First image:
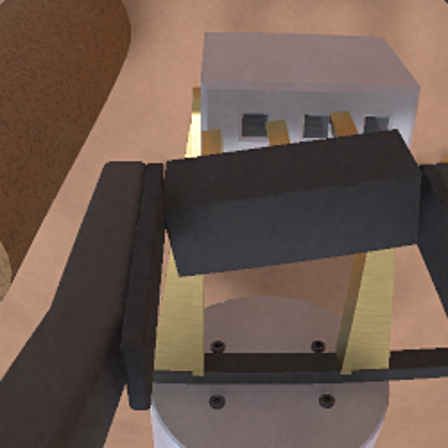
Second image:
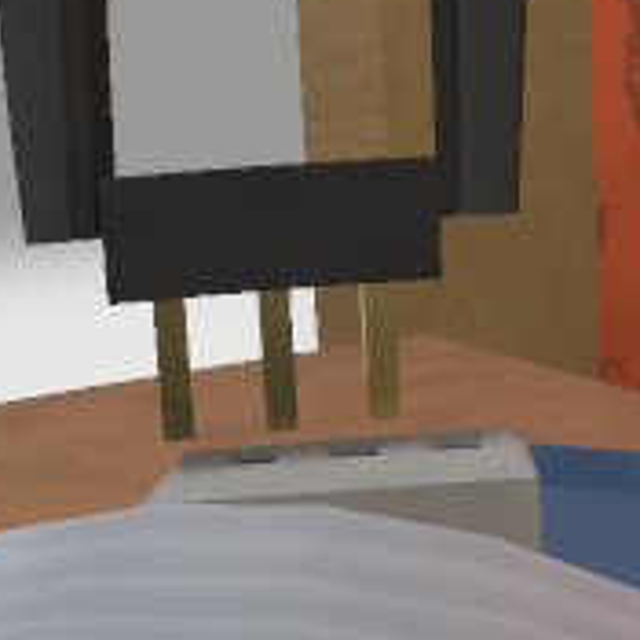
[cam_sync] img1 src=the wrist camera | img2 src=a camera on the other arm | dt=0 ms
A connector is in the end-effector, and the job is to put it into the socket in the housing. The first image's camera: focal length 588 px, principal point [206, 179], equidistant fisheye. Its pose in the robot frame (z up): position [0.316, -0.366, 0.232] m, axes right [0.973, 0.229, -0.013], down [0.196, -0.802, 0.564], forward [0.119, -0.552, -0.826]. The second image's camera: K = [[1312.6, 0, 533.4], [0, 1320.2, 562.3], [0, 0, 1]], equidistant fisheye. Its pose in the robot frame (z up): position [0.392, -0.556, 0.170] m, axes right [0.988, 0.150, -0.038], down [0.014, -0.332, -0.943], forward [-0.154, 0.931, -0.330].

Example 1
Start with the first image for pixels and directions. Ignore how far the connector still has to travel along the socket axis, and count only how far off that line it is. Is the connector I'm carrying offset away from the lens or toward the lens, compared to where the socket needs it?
It's offset toward the lens.
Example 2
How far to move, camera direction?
4 mm away from the camera.
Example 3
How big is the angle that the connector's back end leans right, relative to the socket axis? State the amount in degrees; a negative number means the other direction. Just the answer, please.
+1
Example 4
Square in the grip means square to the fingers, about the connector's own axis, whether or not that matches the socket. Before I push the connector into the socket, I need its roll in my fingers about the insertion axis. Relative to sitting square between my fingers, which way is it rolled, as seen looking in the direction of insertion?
Counterclockwise
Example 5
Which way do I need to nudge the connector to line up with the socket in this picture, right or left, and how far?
Right, 8 mm
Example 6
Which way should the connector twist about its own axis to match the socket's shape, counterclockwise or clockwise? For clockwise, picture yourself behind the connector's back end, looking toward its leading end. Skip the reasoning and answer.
Clockwise
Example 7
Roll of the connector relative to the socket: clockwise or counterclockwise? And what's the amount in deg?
9° counterclockwise
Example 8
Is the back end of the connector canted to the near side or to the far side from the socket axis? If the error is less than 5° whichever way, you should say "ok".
ok
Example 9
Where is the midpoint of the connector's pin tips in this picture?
[276, 129]
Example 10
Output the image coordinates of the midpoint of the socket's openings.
[316, 128]
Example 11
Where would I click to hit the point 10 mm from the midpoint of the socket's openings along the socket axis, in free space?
[324, 154]
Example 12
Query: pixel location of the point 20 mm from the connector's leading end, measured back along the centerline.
[289, 189]
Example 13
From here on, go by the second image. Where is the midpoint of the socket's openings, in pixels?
[354, 450]
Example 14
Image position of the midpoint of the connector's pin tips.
[282, 427]
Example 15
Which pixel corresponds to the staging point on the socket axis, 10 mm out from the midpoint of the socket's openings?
[347, 365]
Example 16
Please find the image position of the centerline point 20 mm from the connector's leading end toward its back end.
[271, 255]
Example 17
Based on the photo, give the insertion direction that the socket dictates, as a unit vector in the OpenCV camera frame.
[0.05, 0.95, 0.29]
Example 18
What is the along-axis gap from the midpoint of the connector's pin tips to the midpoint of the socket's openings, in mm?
3
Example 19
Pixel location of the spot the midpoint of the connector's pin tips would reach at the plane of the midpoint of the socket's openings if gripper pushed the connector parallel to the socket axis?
[284, 454]
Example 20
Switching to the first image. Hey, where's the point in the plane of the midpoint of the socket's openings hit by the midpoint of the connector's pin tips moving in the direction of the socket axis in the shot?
[274, 121]
